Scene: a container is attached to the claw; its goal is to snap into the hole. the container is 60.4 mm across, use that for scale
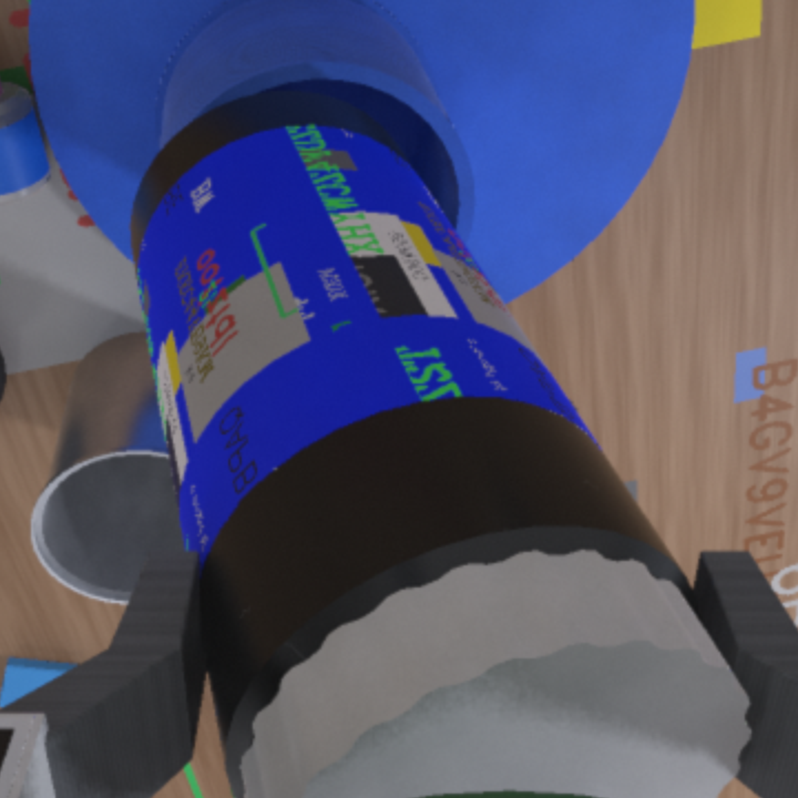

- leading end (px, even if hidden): (275, 220)
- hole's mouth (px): (318, 215)
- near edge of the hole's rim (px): (297, 81)
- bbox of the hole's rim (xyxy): [173, 79, 458, 334]
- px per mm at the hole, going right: 4.6
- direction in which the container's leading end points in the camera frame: [-0.26, -0.54, 0.80]
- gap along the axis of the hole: 0.0058 m
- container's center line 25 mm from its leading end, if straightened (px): (283, 281)
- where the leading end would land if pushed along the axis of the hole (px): (273, 208)
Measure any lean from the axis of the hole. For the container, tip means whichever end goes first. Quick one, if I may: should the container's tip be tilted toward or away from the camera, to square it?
Away
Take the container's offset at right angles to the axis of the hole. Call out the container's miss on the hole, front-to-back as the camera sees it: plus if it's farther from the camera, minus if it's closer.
-3.6 mm
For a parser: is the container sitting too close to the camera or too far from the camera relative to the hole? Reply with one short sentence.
It is too close to the camera.
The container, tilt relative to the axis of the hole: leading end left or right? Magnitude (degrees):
7.5° left
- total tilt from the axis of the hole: 8.4°
